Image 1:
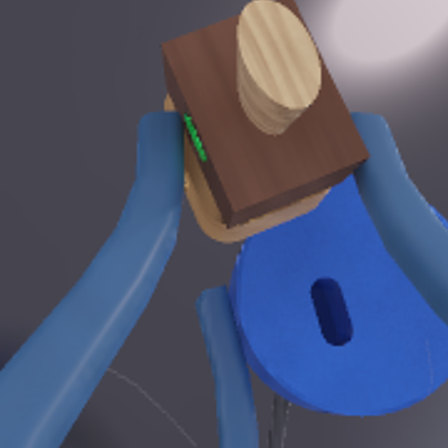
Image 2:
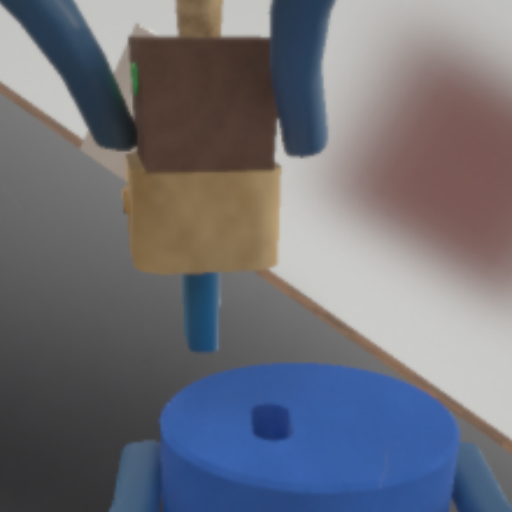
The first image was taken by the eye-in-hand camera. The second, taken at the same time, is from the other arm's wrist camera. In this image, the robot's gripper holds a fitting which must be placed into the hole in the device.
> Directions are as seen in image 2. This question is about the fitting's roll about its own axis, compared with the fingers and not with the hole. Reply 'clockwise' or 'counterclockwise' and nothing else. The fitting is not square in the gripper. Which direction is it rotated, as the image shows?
counterclockwise
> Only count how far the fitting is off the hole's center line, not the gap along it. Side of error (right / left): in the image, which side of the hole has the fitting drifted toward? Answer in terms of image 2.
Left
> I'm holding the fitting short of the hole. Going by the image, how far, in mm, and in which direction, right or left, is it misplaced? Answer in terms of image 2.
12.0 mm, left
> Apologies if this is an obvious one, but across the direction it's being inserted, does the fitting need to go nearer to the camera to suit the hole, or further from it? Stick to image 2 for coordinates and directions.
nearer
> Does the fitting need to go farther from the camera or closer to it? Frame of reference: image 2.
Closer to the camera, by 28.6 mm.
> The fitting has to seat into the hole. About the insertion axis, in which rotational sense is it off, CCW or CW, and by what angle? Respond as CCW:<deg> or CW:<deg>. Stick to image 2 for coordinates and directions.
CCW:8
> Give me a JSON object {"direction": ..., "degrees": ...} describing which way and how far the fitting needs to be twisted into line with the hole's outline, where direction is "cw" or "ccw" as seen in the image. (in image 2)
{"direction": "cw", "degrees": 8}
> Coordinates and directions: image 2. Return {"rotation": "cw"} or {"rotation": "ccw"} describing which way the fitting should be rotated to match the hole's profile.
{"rotation": "cw"}
